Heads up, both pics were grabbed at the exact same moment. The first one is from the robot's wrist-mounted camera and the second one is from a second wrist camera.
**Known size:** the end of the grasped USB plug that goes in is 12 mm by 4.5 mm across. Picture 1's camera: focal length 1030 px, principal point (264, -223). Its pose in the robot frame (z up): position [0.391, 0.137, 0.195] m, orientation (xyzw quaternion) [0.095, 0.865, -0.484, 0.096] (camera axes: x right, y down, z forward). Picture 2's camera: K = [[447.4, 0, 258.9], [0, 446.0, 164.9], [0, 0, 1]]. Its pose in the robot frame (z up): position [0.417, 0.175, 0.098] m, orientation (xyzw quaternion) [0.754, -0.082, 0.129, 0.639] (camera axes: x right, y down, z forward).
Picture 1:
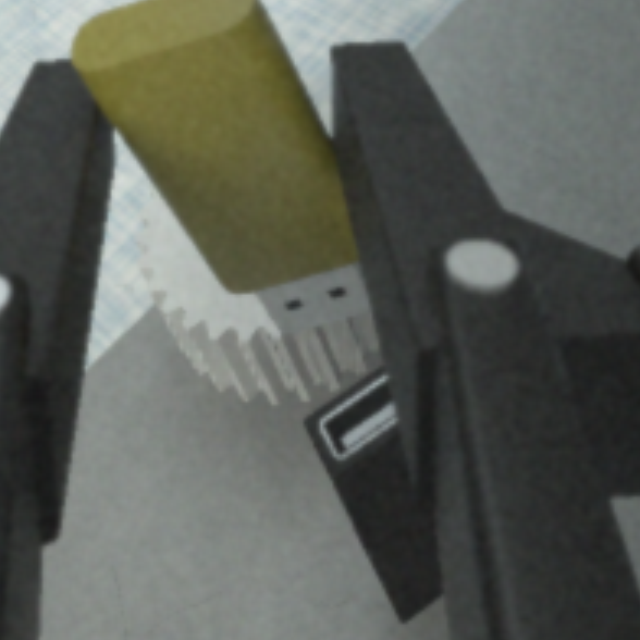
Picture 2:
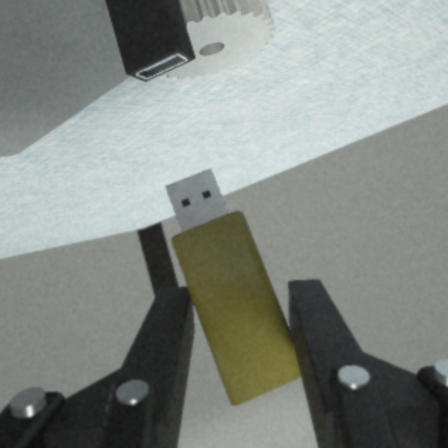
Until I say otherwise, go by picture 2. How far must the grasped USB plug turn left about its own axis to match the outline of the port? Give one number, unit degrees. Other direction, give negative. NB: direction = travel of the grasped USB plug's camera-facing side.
22
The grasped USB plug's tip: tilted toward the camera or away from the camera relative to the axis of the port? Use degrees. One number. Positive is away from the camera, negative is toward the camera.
2
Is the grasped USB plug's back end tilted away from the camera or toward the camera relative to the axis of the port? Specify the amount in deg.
Toward, 2°
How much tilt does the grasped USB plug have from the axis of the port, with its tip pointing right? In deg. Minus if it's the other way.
-4
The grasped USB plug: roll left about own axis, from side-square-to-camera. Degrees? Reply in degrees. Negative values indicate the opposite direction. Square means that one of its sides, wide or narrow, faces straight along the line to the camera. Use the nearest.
3
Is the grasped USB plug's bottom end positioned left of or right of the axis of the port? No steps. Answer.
Left
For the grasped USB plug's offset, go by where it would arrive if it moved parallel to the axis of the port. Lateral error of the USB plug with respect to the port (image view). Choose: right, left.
Left
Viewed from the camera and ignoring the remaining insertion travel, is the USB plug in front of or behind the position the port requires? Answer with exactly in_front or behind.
in_front
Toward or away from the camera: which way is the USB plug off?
Toward the camera
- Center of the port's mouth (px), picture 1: (369, 413)
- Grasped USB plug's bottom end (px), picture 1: (327, 305)
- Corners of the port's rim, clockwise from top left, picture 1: (321, 423), (397, 371), (416, 402), (339, 457)
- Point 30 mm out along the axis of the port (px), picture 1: (318, 290)
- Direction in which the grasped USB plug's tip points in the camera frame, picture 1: [0.33, 0.78, 0.53]
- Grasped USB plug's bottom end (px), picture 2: (189, 178)
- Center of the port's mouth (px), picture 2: (161, 66)
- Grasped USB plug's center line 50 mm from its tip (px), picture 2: (265, 379)
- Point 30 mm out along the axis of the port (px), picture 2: (193, 174)
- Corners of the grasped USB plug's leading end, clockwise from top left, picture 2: (164, 185), (211, 167), (212, 171), (167, 188)
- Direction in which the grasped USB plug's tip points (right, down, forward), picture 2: [-0.37, -0.91, 0.17]
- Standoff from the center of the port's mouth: 31 mm
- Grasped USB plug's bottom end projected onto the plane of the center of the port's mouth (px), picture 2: (155, 63)
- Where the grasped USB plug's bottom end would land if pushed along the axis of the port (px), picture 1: (380, 433)
